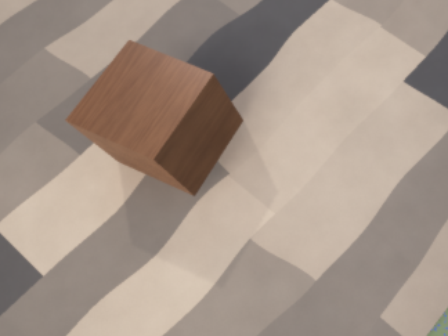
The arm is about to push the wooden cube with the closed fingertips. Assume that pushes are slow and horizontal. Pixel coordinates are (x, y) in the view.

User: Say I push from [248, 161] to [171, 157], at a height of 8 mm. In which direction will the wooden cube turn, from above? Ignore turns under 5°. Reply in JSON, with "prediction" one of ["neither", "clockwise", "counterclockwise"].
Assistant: {"prediction": "clockwise"}
